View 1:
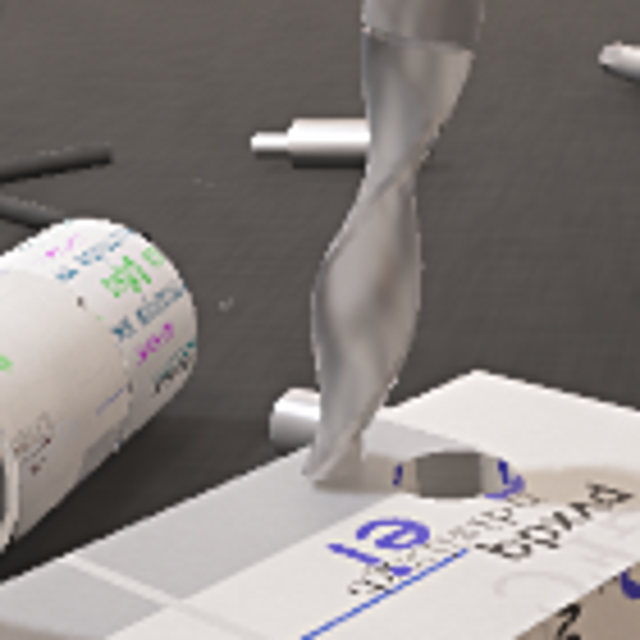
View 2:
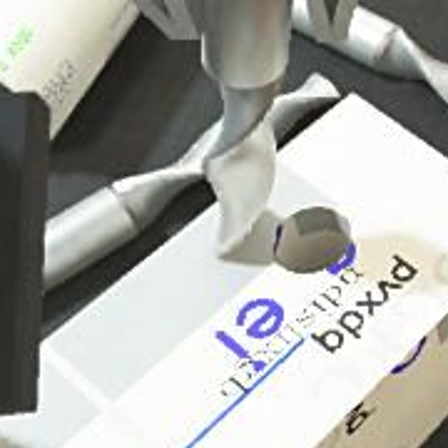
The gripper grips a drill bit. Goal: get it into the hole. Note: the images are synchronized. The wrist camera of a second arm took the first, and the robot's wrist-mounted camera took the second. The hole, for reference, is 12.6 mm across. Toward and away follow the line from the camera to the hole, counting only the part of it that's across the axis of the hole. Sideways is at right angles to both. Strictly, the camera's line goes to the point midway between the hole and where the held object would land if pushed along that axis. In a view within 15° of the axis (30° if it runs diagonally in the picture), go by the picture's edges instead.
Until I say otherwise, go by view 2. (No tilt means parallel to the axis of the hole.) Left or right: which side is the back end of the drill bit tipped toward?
Right

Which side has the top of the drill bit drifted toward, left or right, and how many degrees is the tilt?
Right, 12°

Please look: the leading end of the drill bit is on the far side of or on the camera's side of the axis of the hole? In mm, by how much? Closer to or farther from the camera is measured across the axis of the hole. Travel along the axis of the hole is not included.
far side, 7 mm

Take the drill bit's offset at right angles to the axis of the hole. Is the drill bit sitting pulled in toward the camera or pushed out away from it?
Pushed out away from the camera, 7 mm.

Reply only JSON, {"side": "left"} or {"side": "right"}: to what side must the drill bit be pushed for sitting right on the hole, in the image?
{"side": "right"}

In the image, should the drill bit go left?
No
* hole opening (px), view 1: (452,474)
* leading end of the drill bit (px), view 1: (333,463)
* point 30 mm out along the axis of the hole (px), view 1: (443,180)
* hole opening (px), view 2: (311,239)
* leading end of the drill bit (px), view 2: (234,229)
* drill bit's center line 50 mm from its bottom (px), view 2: (247,28)
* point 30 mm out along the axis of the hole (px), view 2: (276,127)
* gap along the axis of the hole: 1 mm
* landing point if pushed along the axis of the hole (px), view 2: (235,232)
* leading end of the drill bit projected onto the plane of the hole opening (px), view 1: (334,471)

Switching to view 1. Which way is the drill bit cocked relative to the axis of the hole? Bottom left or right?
left
